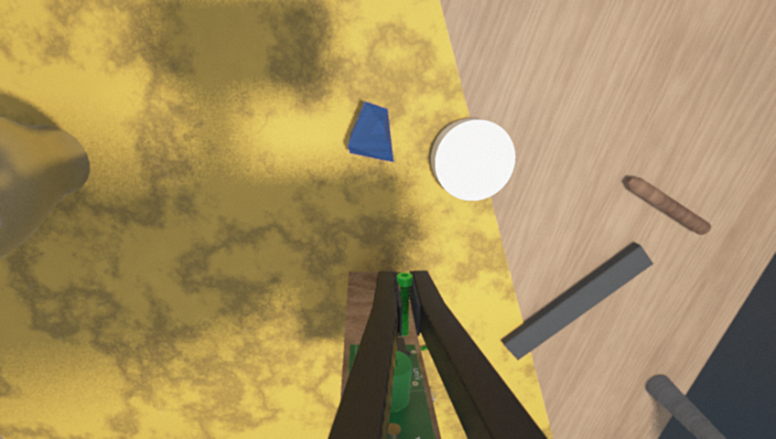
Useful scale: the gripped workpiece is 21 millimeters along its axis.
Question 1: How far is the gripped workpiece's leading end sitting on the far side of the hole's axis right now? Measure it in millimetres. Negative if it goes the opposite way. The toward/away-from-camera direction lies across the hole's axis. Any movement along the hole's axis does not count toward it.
5
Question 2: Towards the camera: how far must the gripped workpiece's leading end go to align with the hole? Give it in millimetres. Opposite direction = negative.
5
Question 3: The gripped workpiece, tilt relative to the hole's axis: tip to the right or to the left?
right
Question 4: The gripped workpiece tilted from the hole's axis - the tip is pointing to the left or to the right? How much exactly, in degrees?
right, 3°
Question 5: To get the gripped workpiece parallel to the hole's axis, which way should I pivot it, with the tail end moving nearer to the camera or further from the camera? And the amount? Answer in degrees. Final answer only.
0°
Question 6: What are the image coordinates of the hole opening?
(391, 362)
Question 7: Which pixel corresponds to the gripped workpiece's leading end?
(404, 333)
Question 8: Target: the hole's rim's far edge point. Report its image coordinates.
(392, 358)
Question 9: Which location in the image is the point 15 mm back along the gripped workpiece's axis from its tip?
(404, 291)
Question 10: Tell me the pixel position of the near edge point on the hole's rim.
(391, 366)
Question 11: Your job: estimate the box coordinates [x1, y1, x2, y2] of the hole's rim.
[385, 358, 398, 366]
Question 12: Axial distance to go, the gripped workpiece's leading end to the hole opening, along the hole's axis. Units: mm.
7 mm
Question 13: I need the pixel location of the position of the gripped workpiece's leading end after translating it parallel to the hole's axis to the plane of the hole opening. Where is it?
(403, 352)
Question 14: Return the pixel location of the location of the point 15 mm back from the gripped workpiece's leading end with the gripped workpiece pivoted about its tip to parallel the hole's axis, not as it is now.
(406, 291)
